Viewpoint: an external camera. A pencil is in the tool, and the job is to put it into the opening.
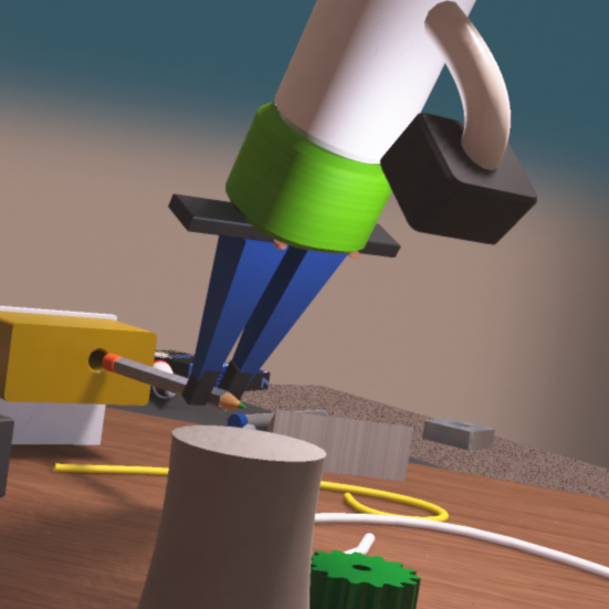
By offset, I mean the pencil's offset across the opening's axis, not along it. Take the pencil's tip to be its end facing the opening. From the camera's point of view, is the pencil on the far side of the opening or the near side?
The far side
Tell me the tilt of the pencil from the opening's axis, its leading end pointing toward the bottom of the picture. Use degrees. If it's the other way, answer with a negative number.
1
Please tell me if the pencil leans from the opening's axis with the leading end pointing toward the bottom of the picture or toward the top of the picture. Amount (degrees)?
down, 1 degree
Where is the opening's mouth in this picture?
(98, 360)
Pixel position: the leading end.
(108, 361)
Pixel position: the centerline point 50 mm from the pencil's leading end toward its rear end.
(167, 381)
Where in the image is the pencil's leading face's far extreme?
(113, 363)
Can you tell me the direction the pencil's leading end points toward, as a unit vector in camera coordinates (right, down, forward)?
[-0.59, -0.15, 0.80]
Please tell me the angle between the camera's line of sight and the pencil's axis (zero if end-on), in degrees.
31 degrees
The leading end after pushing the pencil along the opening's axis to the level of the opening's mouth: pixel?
(106, 361)
